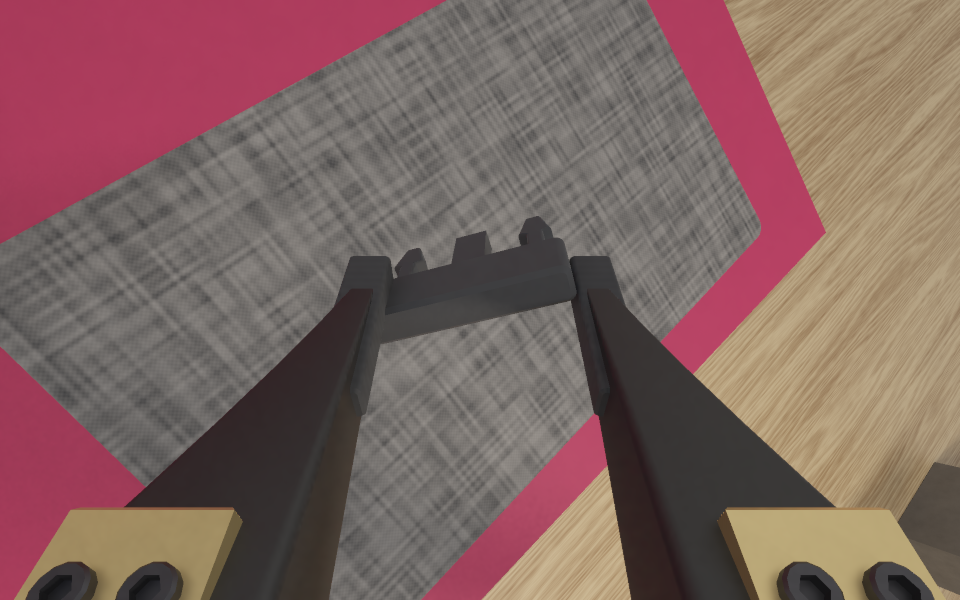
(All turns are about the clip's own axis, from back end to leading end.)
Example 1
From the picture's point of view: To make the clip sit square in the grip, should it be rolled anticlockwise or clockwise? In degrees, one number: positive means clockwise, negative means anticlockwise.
17

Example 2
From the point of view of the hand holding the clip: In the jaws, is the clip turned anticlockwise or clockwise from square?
Anticlockwise
